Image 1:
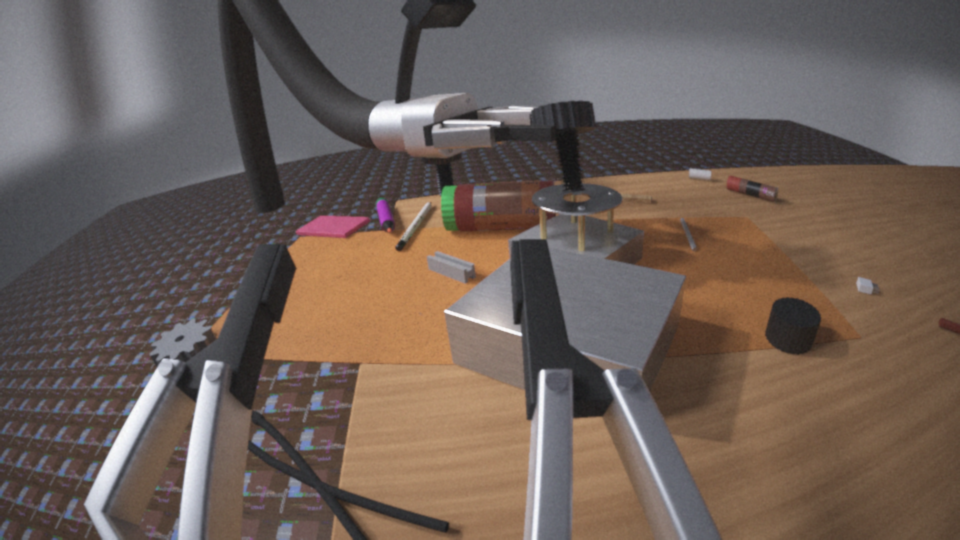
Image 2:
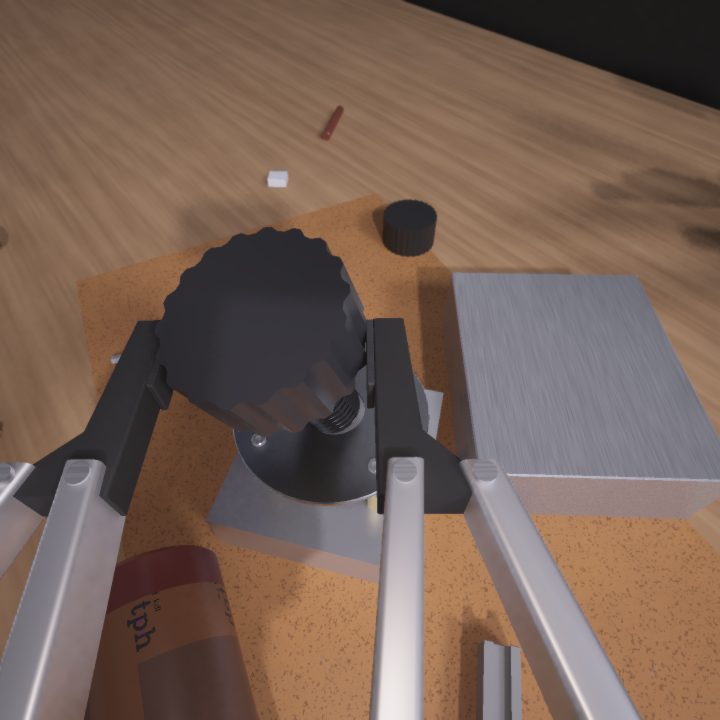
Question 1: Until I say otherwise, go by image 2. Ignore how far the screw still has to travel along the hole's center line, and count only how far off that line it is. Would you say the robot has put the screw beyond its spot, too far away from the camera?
No

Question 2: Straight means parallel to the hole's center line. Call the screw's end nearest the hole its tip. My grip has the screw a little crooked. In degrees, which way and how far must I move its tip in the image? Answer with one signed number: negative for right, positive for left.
15°

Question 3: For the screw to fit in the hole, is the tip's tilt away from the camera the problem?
Yes
